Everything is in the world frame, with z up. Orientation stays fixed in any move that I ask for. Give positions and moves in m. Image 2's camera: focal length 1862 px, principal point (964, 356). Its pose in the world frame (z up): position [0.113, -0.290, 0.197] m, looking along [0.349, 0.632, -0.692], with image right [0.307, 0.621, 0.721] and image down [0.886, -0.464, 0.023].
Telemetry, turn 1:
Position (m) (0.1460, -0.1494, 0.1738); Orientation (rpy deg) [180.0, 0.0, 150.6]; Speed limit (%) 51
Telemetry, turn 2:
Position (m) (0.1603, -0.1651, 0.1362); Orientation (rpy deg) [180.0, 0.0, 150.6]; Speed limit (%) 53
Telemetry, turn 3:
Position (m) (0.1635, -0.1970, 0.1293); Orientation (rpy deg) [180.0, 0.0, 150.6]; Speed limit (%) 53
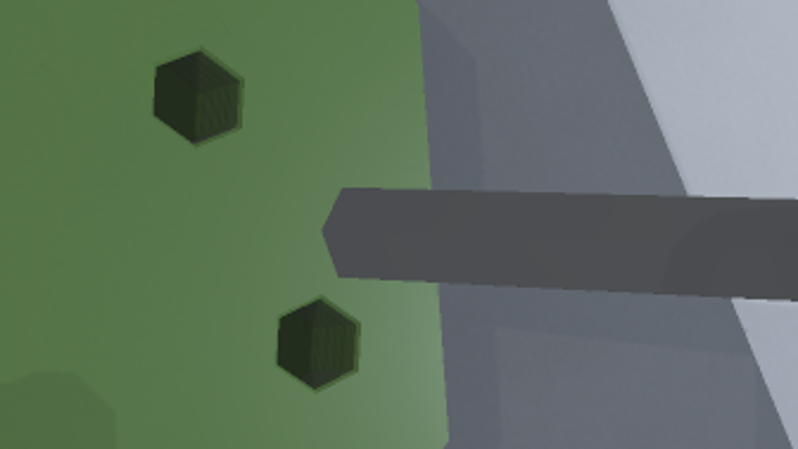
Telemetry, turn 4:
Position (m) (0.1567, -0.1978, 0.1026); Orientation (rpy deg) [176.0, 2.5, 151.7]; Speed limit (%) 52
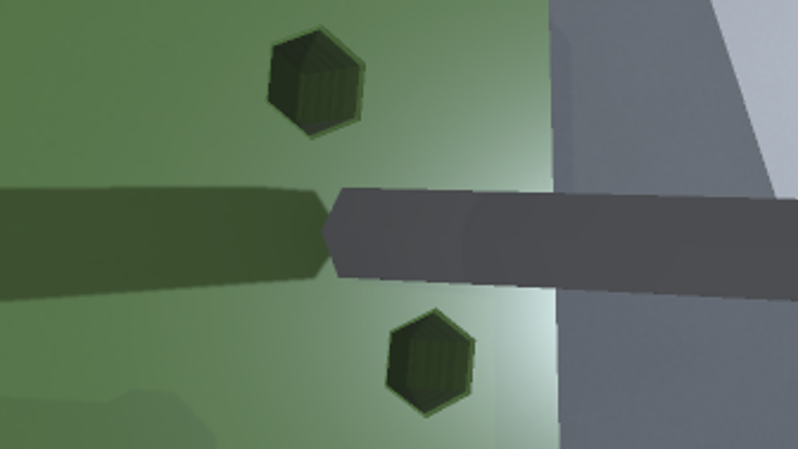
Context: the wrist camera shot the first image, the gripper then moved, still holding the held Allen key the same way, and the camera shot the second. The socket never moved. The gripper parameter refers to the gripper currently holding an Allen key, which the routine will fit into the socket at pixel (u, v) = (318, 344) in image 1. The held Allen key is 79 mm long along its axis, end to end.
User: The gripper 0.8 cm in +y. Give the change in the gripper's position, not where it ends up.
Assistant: (0.0000, 0.0080, 0.0000)
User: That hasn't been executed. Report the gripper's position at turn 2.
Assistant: (0.1603, -0.1651, 0.1362)
